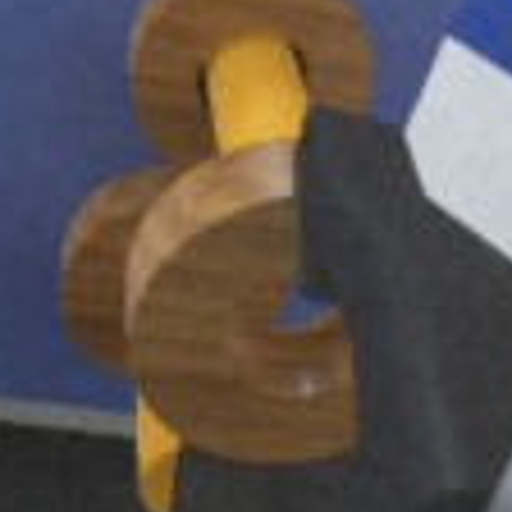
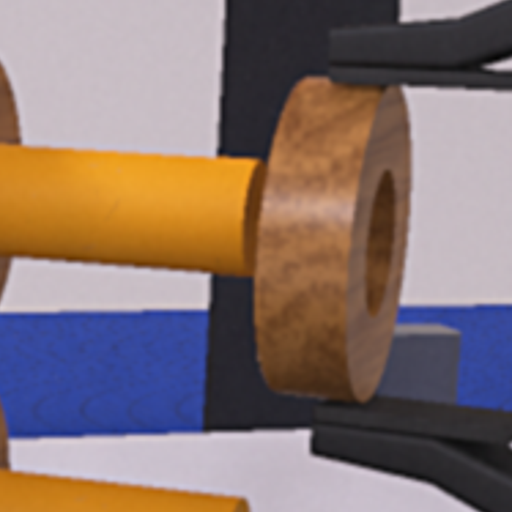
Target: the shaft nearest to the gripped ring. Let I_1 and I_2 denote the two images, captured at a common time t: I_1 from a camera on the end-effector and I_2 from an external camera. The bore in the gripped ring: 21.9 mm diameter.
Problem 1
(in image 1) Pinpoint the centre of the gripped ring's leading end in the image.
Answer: (286, 269)
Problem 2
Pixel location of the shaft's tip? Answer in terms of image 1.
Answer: (293, 234)
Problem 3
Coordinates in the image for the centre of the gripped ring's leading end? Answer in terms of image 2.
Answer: (293, 235)
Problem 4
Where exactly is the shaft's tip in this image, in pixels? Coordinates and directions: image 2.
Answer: (256, 218)
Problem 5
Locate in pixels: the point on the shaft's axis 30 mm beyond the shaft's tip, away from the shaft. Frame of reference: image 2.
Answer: (460, 233)
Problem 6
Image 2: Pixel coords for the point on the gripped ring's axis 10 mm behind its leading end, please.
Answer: (360, 241)
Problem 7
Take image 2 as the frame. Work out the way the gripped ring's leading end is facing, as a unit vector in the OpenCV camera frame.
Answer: [-0.92, -0.11, 0.37]
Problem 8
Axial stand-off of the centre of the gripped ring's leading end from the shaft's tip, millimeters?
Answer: 6 mm
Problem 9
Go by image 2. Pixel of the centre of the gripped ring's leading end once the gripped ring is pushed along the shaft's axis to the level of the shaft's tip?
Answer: (253, 232)
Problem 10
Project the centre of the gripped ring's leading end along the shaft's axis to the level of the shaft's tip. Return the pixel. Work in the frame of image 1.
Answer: (280, 243)
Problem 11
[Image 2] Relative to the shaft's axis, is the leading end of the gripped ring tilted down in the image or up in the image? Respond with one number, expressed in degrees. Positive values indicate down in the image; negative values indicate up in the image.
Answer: -1
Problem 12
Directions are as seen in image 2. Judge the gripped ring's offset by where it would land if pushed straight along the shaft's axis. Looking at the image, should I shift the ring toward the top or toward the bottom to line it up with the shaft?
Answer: Shift it toward the top of the image.
